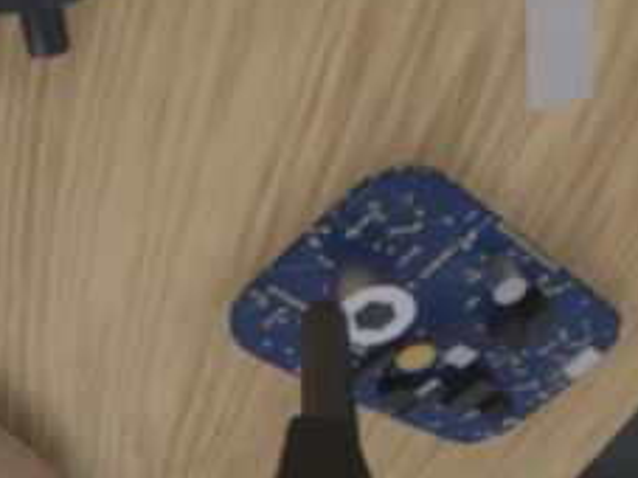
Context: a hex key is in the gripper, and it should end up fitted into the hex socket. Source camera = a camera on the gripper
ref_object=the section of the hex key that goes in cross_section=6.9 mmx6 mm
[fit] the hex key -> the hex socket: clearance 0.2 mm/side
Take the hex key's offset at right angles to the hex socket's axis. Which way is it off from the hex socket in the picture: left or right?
Left

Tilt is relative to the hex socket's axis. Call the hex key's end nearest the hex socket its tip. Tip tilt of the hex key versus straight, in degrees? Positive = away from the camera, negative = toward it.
+4°

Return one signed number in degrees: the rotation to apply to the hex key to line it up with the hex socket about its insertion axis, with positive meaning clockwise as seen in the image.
11

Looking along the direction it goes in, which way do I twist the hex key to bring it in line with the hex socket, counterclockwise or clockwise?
Twist it 11° clockwise.

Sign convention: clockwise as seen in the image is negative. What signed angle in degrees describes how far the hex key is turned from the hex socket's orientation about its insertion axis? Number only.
11

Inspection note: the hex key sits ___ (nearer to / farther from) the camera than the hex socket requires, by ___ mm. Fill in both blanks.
Nearer to, 3.9 mm

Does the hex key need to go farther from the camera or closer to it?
Farther from the camera, by 3.9 mm.

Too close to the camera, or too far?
Too close.

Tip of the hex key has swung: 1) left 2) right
2
